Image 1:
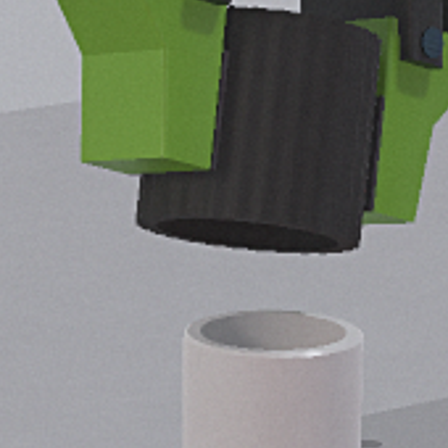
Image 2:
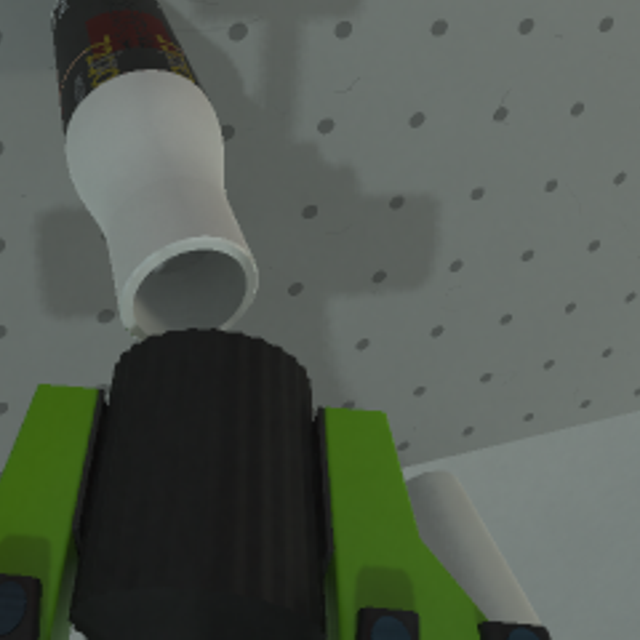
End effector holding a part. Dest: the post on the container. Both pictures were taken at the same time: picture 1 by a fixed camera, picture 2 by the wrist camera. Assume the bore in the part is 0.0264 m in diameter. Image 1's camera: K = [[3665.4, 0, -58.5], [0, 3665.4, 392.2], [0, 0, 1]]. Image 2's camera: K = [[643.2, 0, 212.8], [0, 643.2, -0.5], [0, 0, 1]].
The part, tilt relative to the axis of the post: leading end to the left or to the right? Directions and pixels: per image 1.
left
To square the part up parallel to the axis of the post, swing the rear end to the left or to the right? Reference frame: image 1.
left
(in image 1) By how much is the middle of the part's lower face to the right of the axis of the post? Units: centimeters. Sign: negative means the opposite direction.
-0.4
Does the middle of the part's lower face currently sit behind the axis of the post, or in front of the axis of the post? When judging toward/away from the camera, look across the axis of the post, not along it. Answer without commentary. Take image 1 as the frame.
behind
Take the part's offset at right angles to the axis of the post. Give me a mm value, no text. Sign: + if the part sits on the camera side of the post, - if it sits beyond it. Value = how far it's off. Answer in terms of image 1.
-4
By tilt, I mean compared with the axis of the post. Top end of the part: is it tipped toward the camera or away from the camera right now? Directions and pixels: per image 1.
away
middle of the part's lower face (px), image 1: (247, 234)
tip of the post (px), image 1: (273, 331)
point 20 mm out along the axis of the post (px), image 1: (275, 194)
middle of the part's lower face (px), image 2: (211, 383)
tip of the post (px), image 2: (191, 296)
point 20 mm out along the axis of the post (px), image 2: (222, 399)
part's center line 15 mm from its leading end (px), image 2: (205, 492)
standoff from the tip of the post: 1.3 cm
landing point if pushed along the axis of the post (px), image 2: (192, 318)
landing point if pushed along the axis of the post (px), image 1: (245, 324)
